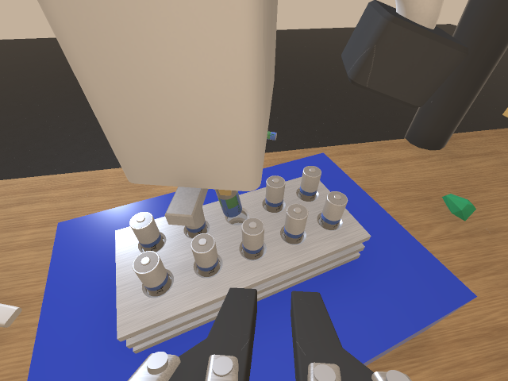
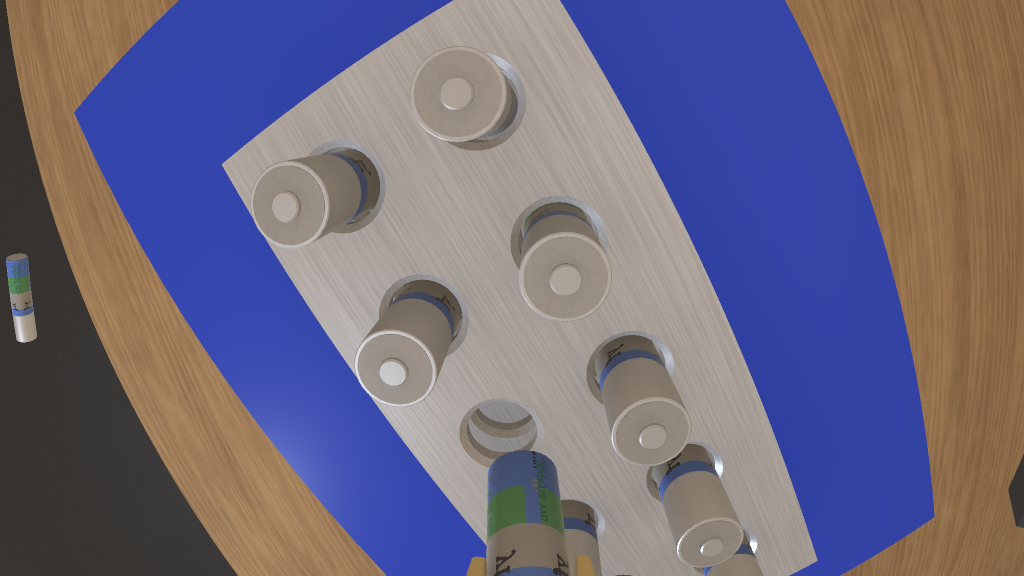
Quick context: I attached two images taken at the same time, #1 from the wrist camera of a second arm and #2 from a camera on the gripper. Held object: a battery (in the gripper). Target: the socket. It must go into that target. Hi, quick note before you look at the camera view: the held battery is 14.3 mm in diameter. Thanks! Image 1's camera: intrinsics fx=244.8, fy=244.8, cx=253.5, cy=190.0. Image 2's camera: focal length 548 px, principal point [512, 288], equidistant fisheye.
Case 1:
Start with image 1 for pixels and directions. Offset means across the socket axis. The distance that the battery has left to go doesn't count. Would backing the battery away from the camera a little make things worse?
No

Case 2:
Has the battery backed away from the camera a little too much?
No

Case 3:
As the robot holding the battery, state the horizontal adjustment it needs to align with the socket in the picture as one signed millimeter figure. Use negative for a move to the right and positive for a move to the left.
-3.0 mm

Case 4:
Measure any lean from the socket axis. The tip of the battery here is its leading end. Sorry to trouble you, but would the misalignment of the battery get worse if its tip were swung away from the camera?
Yes

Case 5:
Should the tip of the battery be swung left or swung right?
It should be swung left.
